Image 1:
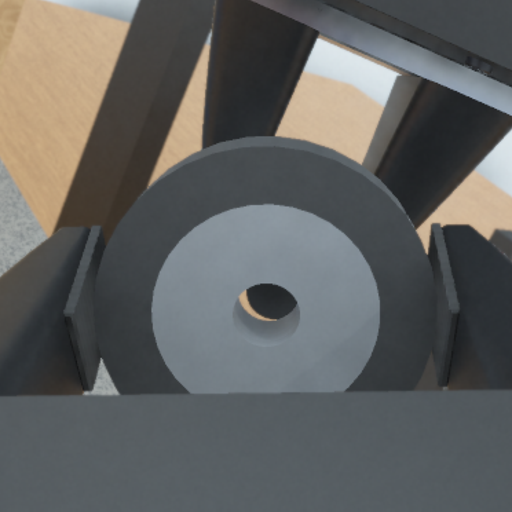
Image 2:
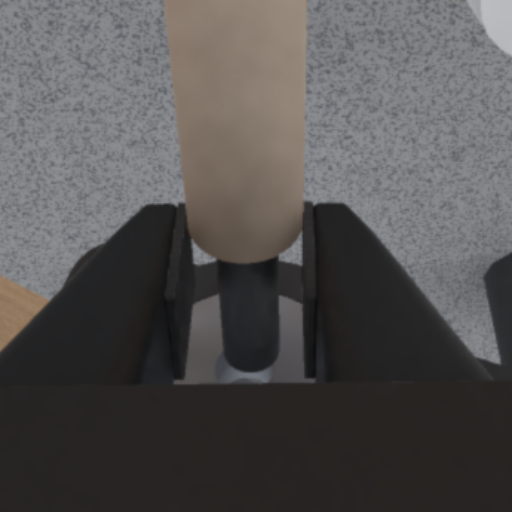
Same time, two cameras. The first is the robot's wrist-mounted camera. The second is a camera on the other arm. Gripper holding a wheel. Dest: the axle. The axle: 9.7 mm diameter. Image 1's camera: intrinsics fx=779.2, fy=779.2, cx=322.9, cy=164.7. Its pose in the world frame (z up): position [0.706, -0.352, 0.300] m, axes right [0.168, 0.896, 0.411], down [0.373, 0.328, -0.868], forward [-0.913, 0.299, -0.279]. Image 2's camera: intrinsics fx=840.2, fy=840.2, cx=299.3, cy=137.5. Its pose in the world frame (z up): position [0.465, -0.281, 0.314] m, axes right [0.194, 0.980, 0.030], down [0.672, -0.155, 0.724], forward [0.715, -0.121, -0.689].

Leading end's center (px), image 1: (269, 291)
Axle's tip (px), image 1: (274, 292)
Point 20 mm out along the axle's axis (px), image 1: (270, 340)
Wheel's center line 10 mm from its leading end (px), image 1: (266, 314)
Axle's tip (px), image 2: (251, 348)
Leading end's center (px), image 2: (244, 367)
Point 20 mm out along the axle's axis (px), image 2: (254, 414)
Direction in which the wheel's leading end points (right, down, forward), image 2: [0.01, -0.77, -0.64]
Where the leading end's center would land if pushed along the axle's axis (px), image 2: (243, 354)
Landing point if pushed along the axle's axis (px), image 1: (270, 283)

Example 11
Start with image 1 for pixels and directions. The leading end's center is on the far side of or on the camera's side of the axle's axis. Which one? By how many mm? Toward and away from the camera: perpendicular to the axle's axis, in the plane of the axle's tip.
Camera's side, 1.5 mm

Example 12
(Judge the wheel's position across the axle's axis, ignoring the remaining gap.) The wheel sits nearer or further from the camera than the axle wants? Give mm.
Nearer, 1.5 mm.
